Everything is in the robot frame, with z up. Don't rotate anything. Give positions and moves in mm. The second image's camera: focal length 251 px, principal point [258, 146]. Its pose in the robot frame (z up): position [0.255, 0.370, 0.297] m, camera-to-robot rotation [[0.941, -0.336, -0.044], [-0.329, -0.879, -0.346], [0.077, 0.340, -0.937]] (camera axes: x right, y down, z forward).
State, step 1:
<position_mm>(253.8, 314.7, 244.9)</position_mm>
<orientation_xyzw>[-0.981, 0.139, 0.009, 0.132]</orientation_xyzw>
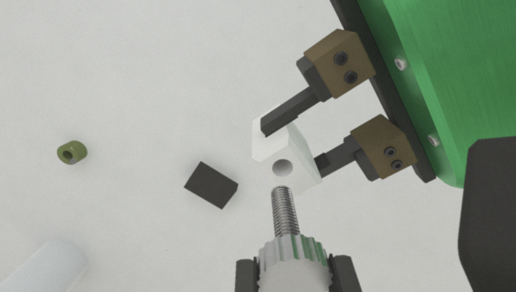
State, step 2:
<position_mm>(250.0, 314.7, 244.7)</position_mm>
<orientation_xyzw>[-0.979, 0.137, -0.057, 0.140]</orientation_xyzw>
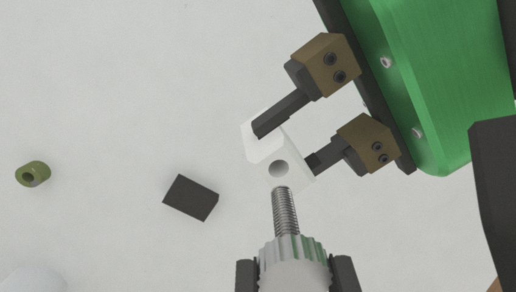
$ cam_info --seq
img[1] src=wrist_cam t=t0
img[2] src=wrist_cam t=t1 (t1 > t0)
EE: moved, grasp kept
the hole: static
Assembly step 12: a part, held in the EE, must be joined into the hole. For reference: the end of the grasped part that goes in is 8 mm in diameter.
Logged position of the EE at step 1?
(253.8, 314.7, 244.9)
